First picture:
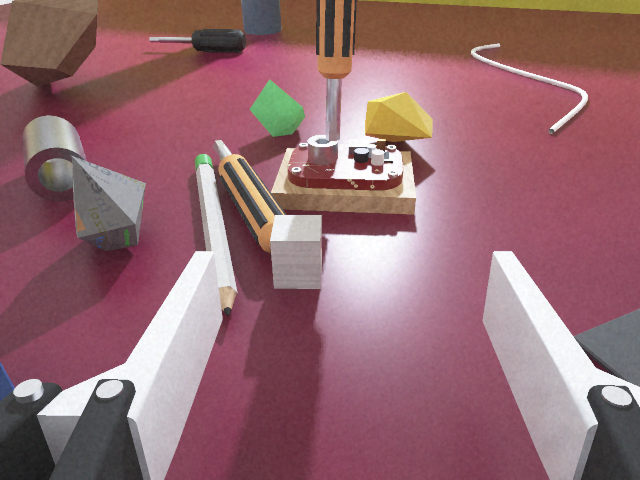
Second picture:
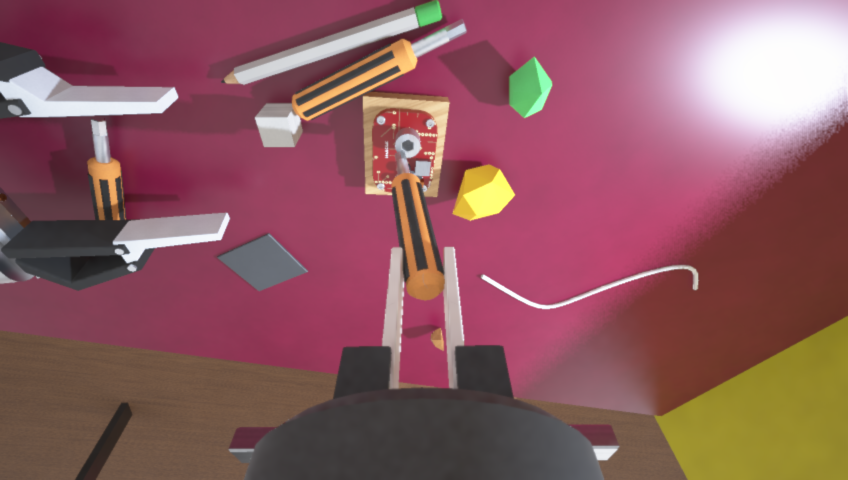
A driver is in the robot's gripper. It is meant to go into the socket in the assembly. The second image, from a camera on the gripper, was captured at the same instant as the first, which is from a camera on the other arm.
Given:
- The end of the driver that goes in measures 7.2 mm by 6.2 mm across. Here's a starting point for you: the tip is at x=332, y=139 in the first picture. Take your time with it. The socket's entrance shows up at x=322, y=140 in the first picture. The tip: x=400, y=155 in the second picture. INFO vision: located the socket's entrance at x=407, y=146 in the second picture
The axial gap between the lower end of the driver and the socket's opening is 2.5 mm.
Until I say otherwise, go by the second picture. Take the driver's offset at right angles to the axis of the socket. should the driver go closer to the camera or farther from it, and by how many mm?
closer to the camera, 5.0 mm
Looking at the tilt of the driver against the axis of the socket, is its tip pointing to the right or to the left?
Left
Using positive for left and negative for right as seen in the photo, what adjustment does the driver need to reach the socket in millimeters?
-4.8 mm
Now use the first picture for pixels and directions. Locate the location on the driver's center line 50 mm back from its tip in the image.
x=335, y=30
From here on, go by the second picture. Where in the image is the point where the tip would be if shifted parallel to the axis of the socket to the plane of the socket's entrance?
x=400, y=153
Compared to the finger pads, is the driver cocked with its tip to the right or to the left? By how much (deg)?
Left, 8 deg
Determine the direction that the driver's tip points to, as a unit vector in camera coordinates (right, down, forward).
[-0.15, -0.67, 0.73]
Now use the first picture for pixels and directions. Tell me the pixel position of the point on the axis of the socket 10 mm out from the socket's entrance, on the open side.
x=322, y=121
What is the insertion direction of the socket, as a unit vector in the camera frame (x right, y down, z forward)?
[0.01, 0.83, 0.56]
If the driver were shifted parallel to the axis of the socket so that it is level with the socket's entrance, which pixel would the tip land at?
x=332, y=144
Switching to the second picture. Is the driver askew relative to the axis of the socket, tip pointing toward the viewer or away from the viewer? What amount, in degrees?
Toward, 1 deg
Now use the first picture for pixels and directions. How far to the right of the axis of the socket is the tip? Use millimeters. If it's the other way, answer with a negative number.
+4.9
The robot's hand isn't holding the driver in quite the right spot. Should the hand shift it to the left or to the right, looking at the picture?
It should shift it to the left.
